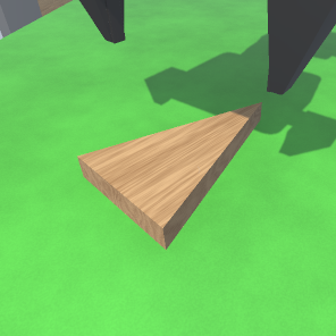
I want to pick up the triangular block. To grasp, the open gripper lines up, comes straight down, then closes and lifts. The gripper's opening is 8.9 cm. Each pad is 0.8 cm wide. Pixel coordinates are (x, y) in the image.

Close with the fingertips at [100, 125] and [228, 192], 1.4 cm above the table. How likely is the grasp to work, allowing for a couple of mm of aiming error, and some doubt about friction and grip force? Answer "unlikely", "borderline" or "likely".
borderline
